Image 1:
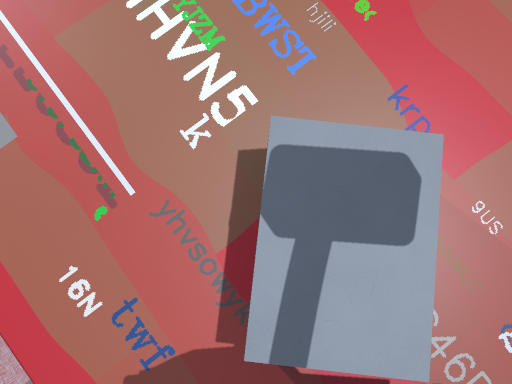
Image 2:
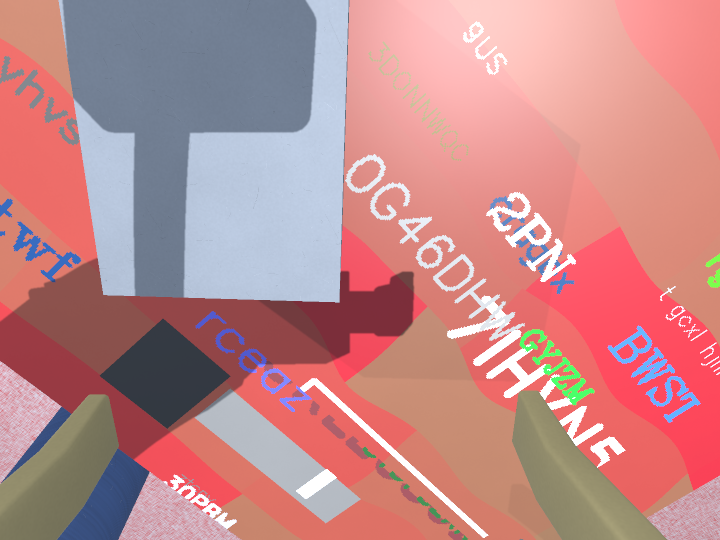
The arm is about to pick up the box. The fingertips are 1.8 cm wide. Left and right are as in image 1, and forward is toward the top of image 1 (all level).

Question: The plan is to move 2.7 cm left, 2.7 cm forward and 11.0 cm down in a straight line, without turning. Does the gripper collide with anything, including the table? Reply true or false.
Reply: true
